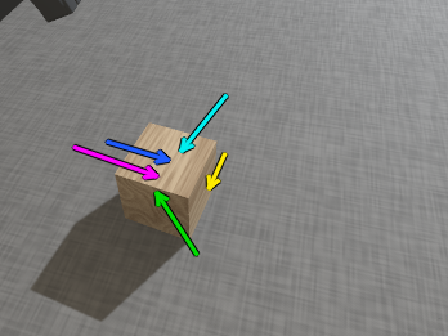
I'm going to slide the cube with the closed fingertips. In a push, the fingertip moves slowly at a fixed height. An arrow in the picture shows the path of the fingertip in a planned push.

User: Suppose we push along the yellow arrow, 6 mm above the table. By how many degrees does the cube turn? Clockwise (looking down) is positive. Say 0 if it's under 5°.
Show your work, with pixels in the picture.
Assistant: The push goes from (224, 154) to (209, 187).
In the picture, it goes mostly down.
The center of mass is at (169, 181). Projected to the push's height, it's at (170, 196).
The push's line passes right of the center of mass.
Pushing down, right of the center of mass, turns it clockwise.
Answer: 12
